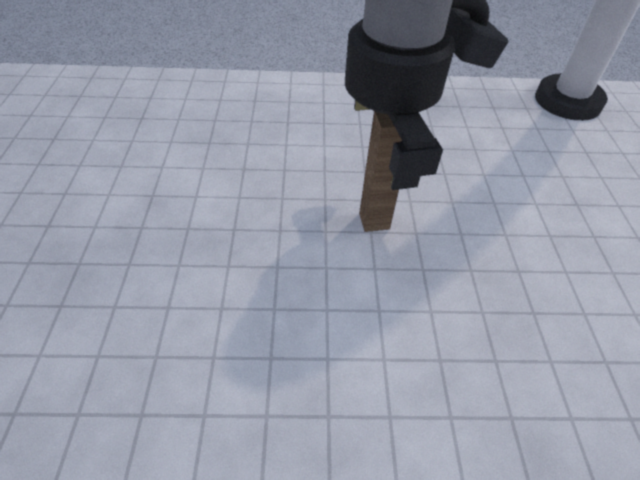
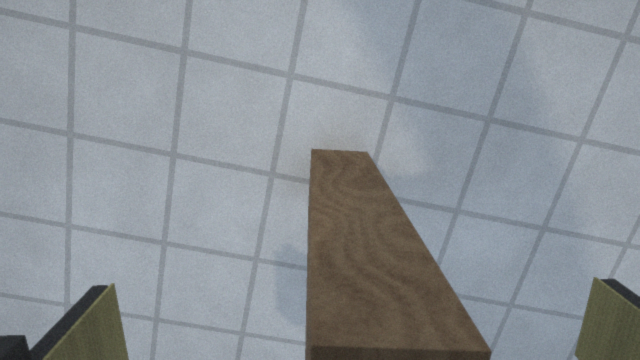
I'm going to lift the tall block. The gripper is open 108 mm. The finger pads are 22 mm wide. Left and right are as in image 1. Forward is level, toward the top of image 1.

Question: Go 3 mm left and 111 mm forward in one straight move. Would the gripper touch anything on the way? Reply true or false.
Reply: true
